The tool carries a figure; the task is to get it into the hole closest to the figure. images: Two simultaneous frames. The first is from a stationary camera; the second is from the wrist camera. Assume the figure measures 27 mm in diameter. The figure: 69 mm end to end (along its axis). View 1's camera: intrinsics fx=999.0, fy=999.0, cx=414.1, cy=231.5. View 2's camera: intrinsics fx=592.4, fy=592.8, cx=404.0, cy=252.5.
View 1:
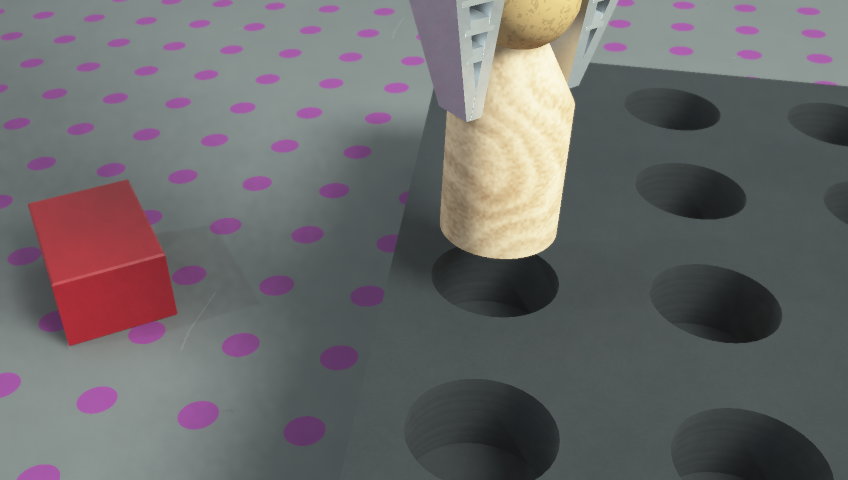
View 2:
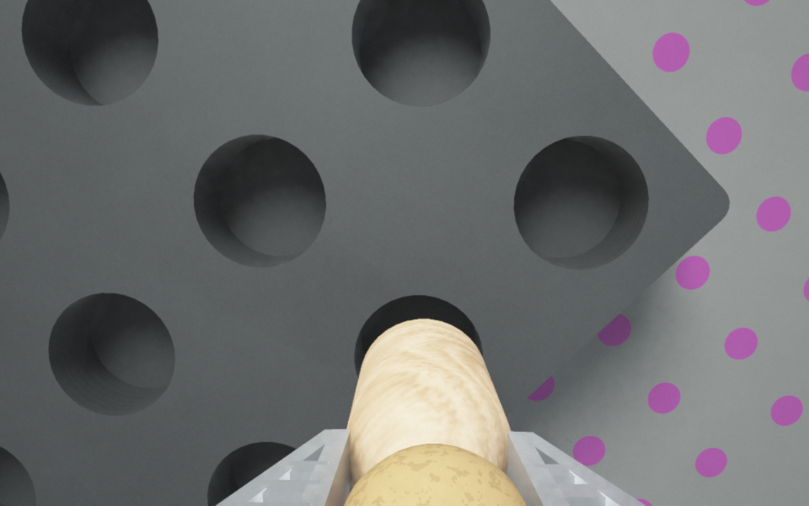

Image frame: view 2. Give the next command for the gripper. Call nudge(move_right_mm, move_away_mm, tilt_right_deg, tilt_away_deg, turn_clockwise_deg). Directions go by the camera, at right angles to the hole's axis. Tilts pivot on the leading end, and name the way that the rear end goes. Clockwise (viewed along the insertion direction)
nudge(-0.9, 0.0, -1, 0, 0)
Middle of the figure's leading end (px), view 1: (497, 226)
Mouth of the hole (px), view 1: (495, 277)
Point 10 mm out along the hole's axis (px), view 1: (498, 243)
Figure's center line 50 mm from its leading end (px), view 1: (519, 22)
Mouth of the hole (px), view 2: (418, 358)
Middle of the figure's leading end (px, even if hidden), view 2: (423, 380)
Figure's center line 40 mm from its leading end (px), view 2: (430, 476)
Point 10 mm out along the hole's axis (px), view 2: (418, 372)
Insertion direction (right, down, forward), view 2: [0.02, -0.14, 0.99]
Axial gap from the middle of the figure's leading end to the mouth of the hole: 14.9 mm
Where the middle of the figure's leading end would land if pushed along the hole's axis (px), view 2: (422, 358)
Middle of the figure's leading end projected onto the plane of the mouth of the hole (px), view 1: (492, 279)
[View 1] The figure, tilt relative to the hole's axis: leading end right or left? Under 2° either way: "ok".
ok
